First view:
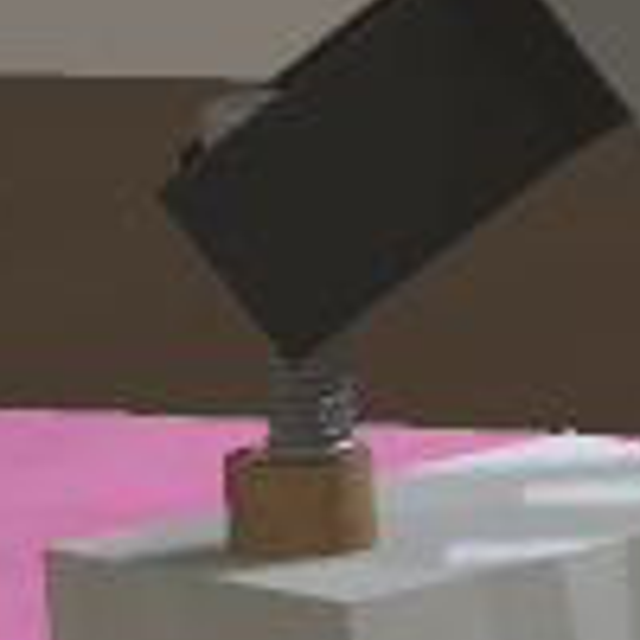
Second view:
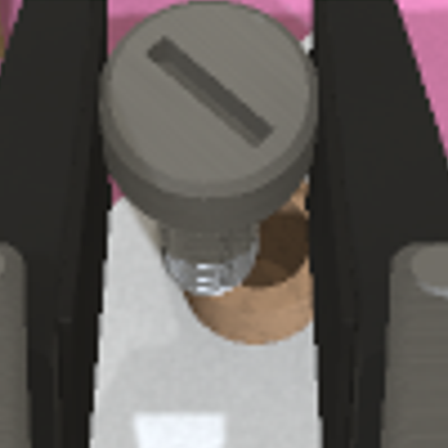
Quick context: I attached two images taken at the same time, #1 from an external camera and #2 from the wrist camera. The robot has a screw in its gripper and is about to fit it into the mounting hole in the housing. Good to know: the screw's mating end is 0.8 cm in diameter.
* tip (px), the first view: (312, 448)
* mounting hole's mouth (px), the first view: (297, 453)
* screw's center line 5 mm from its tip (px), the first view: (308, 391)
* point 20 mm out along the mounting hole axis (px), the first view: (283, 223)
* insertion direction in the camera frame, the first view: [0.05, 0.98, 0.21]
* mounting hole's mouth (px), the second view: (258, 238)
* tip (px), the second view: (207, 251)
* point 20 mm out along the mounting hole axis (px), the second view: (265, 138)
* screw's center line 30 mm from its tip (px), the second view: (209, 92)
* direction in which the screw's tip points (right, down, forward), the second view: [0.09, 0.55, 0.83]
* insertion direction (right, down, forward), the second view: [0.09, 0.55, 0.83]
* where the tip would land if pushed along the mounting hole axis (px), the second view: (207, 256)
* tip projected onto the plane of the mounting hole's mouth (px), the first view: (312, 461)

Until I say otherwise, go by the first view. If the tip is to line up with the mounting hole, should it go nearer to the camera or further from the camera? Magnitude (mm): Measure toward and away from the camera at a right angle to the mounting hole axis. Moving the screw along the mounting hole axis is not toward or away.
further, 4.3 mm

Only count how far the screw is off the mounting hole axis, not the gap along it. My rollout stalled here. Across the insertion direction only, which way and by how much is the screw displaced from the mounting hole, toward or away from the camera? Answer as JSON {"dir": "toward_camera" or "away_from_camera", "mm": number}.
{"dir": "toward_camera", "mm": 4.3}

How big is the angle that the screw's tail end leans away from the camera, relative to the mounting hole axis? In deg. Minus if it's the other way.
0

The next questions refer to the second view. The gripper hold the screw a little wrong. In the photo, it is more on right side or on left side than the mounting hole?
Left side
